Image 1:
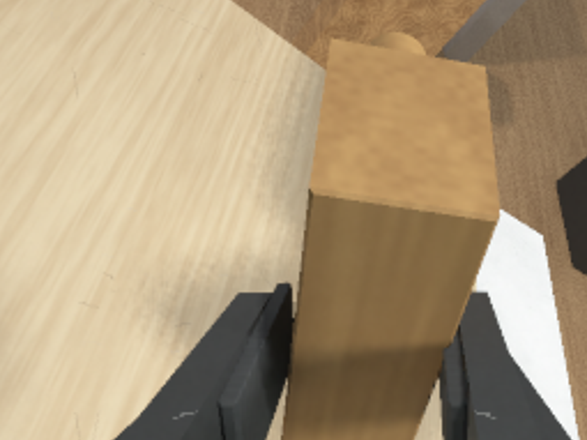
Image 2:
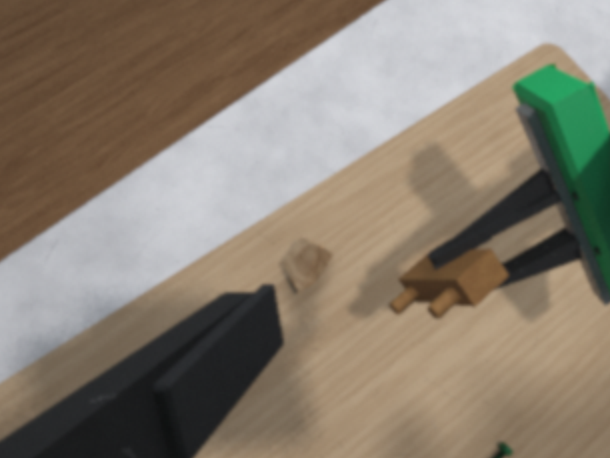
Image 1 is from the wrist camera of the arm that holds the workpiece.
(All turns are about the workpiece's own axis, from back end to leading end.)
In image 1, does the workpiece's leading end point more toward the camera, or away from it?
Away
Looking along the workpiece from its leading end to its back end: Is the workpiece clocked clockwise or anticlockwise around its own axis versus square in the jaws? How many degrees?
Anticlockwise, 11.4°
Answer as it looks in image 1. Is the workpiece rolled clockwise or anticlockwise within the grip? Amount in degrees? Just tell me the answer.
Clockwise, 11.4°
